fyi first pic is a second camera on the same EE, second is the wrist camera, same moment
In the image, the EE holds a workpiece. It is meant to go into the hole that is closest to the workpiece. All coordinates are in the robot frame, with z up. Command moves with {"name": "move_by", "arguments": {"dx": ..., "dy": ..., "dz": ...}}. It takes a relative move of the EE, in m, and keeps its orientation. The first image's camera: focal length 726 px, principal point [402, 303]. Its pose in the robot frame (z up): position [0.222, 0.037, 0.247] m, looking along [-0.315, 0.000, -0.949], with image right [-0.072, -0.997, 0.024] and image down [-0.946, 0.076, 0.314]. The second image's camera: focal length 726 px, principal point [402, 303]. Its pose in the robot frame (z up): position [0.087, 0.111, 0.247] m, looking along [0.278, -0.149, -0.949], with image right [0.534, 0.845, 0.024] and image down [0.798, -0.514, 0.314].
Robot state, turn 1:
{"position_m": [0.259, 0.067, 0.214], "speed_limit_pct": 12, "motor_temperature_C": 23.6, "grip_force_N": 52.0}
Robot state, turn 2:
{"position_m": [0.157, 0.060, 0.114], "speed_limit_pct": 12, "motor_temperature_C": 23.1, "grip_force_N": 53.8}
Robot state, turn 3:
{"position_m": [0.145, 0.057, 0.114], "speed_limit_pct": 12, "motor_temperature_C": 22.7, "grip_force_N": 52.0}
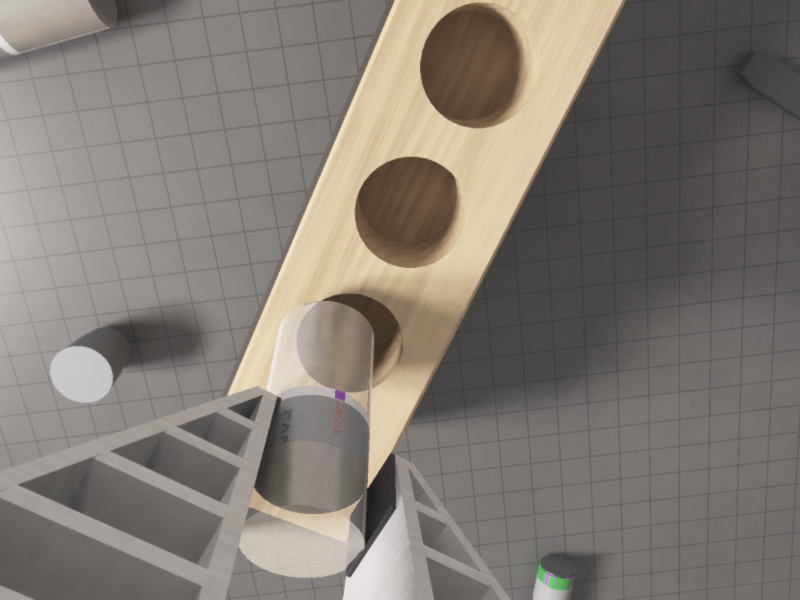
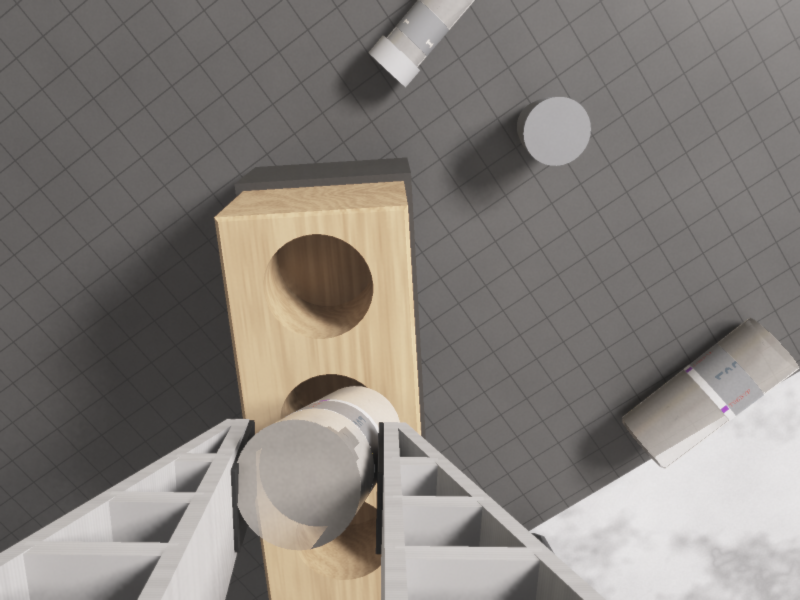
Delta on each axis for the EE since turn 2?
[-0.012, -0.003, 0.000]
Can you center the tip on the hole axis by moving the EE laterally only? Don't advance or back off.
{"name": "move_by", "arguments": {"dx": -0.004, "dy": -0.005, "dz": 0.000}}
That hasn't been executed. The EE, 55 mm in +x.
{"name": "move_by", "arguments": {"dx": 0.055, "dy": 0.000, "dz": 0.000}}
